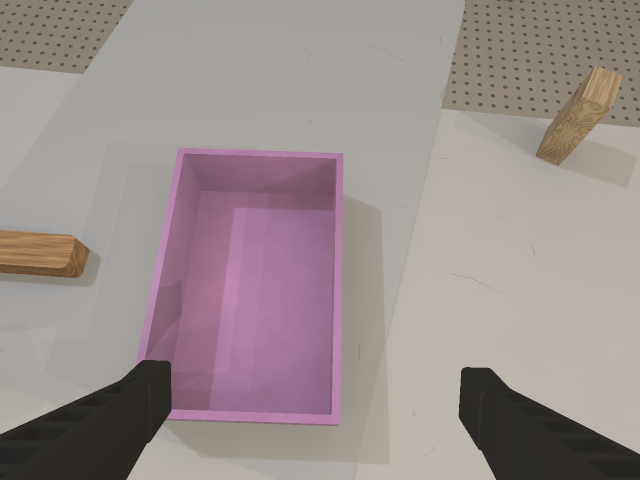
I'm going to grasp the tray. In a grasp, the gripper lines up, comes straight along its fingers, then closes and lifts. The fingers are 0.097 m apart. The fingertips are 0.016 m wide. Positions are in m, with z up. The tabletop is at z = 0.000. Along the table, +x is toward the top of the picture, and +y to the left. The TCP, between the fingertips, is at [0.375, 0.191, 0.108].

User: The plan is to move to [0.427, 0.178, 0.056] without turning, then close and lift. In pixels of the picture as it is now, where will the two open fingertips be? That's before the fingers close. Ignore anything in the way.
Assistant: [243, 286] and [439, 291]

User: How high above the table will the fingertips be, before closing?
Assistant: 0.056 m

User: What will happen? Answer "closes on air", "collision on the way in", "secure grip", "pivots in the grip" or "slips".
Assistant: closes on air
